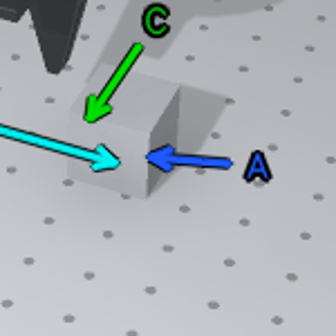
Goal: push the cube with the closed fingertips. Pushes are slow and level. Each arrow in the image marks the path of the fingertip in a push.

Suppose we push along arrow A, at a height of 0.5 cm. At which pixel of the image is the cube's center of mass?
(123, 131)

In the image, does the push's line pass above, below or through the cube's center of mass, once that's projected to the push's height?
Through it

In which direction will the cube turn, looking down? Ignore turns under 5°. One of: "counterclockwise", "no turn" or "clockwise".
no turn
